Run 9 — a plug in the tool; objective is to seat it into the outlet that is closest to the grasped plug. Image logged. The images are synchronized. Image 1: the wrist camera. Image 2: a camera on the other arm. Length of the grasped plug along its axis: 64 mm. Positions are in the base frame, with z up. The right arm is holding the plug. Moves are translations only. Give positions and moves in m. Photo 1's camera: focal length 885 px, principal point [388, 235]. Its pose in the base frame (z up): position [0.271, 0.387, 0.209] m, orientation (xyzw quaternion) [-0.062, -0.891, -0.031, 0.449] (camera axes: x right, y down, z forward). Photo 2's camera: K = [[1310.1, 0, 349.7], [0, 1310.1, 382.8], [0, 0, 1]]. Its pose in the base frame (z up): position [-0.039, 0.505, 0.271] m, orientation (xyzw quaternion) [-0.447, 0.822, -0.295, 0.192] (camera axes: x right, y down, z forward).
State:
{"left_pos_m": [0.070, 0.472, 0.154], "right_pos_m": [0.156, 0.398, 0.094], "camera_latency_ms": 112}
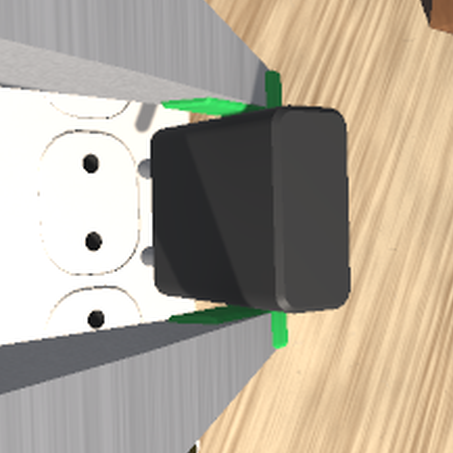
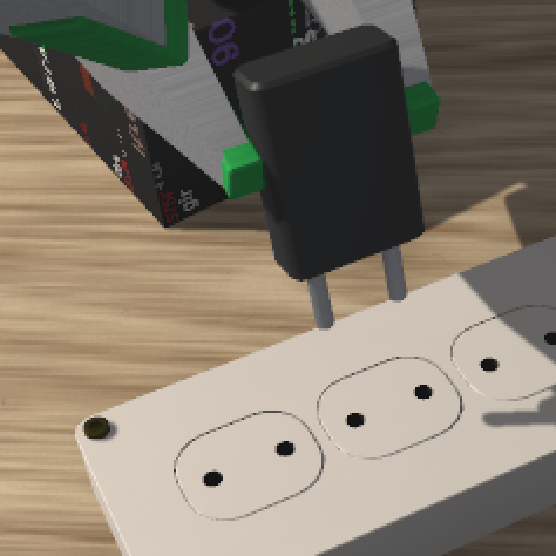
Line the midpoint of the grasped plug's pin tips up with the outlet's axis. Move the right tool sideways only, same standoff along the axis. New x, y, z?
[0.149, 0.396, 0.094]
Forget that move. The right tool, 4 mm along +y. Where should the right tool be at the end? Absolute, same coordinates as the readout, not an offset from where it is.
[0.156, 0.402, 0.094]
